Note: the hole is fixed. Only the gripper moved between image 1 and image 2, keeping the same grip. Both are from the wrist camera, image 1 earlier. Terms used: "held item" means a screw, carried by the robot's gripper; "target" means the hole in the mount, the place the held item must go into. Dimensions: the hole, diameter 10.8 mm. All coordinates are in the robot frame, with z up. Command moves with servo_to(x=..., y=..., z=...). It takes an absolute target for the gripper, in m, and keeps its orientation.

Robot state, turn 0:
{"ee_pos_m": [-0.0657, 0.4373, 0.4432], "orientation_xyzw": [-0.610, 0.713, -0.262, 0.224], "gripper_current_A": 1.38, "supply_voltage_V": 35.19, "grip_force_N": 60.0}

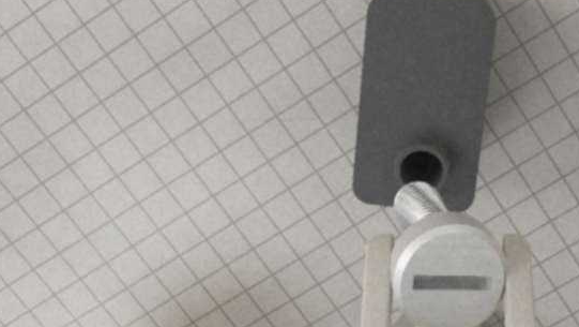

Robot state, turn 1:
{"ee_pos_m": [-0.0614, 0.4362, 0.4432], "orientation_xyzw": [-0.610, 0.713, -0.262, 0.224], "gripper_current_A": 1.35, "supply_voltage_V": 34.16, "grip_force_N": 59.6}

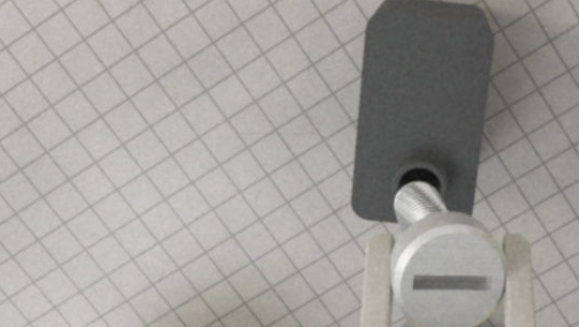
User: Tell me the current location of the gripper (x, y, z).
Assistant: [-0.0614, 0.4362, 0.4432]
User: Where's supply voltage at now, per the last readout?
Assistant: 34.16 V
